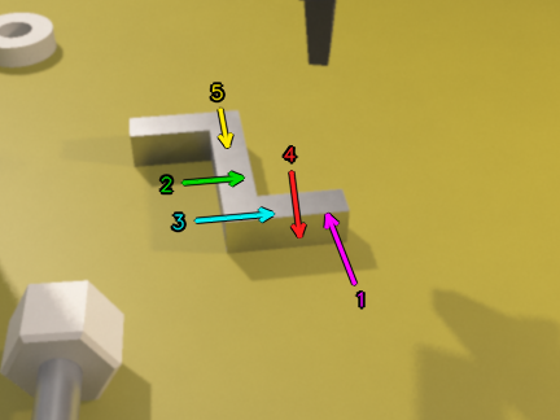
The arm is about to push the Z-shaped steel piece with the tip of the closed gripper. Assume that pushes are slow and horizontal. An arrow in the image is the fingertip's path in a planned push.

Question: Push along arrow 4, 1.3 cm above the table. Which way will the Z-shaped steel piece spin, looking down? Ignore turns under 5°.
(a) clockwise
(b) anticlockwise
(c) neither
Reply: a

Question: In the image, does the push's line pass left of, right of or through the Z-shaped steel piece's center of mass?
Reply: Right of it

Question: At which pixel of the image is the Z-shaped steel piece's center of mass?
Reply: (232, 177)

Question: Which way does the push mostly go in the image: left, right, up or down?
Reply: down

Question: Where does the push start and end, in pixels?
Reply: From (291, 172) to (299, 235)
